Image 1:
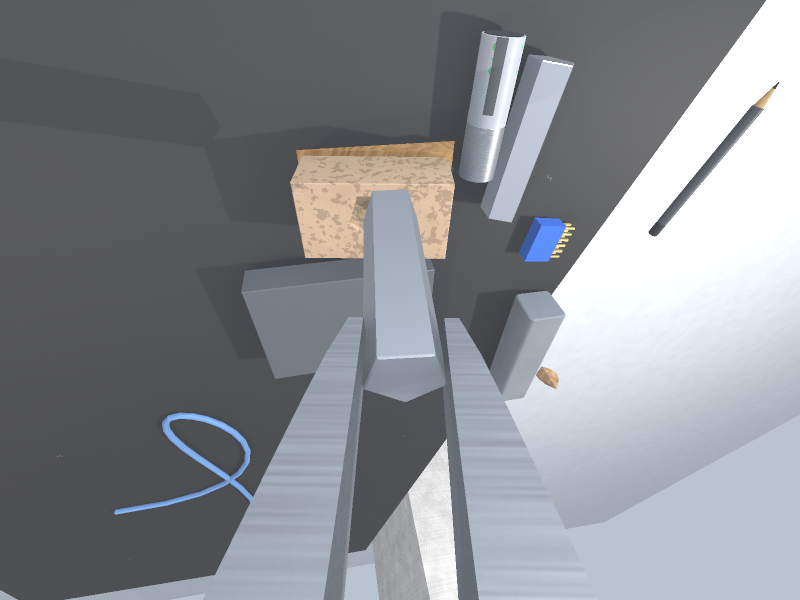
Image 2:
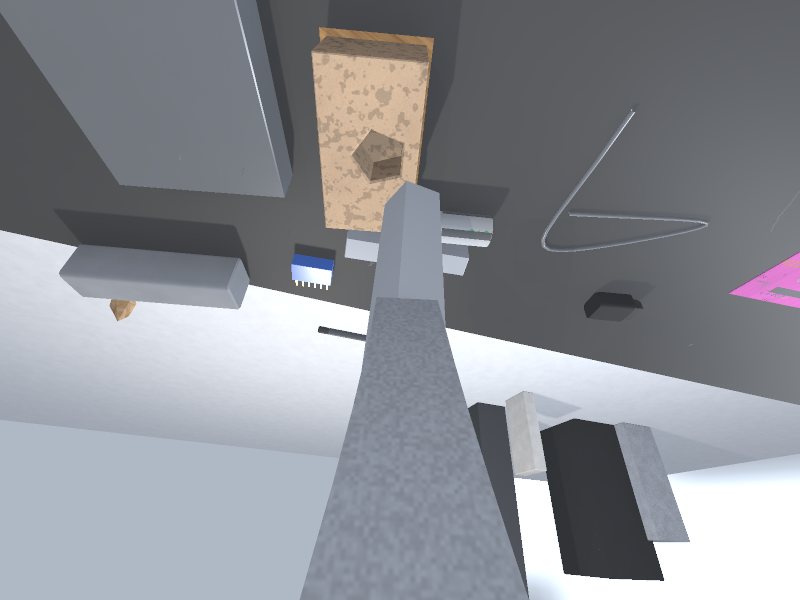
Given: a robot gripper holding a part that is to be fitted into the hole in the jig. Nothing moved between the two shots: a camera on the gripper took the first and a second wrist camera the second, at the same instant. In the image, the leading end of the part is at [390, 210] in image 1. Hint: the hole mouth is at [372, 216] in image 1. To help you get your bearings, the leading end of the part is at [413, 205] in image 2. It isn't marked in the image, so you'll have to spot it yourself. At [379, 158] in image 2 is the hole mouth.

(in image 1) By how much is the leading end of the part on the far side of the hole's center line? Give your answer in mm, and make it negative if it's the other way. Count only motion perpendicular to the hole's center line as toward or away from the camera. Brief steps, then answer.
Image 1: tip at [390, 210], hole at [372, 216]
Image 2: tip at [413, 205], hole at [379, 158]
Let g be the gap along the axis, d the offset away from image 1's camera, and s the offset to the right in image 1
s ≈ 8.4 mm
In image 1 it looks -3.2 mm out along the axis: 0.51 g + 0.86 d - 0.04 s = -3.2
In image 2 it looks 18.2 mm across the axis (right is positive): -1.0 d + 0.07 s = 18.2
Solving: g = 24.1 mm, d = -17.6 mm
=> -17.6

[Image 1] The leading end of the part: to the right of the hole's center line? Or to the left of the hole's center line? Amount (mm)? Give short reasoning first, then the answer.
Tip at [390, 210], hole at [372, 216]
Gap along the axis ≈ 24.1 mm
Pushed straight in, it lands at [390, 185]
Its miss has a component of 16.5 px to the right
Scale that way ≈ 1.97 px/mm
Offset = 16.5 / 1.97 = 8.4 mm
=> right, 8.4 mm

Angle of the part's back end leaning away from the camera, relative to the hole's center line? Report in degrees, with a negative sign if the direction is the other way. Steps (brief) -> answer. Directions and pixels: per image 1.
Tip at [390, 210]
50 mm back along its center line: [397, 287]
If it were straight, that would be at [389, 285]
The difference has a component of 1.7 px further from the camera
At about 2.19 px/mm, that's 1.7 / 2.19 = 0.8 mm
Its back end leans asin(0.8 / 50) = 1° that way, so its tip points nearer to the camera
=> +1

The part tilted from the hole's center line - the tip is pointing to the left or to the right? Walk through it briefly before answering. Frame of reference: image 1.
Tip at [390, 210]
50 mm back along its center line: [397, 287]
If it were straight, that would be at [389, 285]
The difference has a component of 7.9 px to the right
At about 2.91 px/mm, that's 7.9 / 2.91 = 2.7 mm
Its back end leans asin(2.7 / 50) = 3° that way, so its tip points to the left
=> left

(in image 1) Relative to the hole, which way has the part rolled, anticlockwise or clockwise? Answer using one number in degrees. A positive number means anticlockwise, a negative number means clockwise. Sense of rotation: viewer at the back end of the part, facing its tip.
+1
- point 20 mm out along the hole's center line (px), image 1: [370, 238]
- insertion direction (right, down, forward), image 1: [-0.01, -0.69, 0.73]
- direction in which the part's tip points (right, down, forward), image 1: [-0.07, -0.70, 0.71]
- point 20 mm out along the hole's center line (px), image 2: [375, 178]
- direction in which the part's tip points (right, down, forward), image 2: [0.05, -0.73, 0.68]
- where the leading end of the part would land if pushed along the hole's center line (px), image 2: [413, 180]
